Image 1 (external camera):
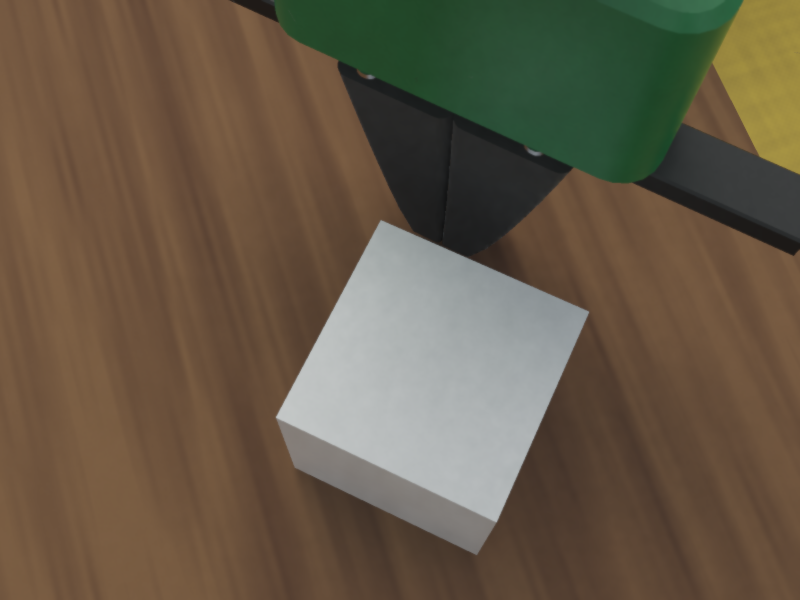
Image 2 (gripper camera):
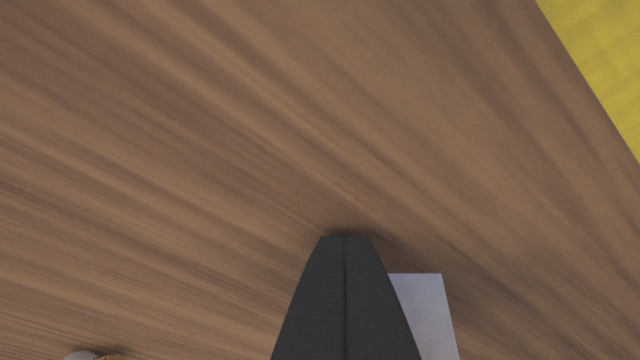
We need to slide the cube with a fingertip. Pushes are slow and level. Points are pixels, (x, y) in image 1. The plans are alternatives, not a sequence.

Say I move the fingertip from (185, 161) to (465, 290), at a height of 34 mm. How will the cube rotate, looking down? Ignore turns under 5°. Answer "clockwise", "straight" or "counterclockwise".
clockwise

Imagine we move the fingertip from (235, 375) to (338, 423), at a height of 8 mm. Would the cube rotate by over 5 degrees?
Yes.

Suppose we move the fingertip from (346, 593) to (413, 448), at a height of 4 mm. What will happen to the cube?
It slides along with almost no turn.
